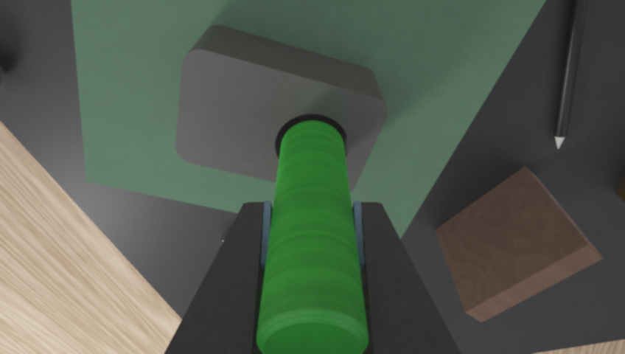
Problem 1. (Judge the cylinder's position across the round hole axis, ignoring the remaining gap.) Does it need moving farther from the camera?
Yes.
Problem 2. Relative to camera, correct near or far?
Far
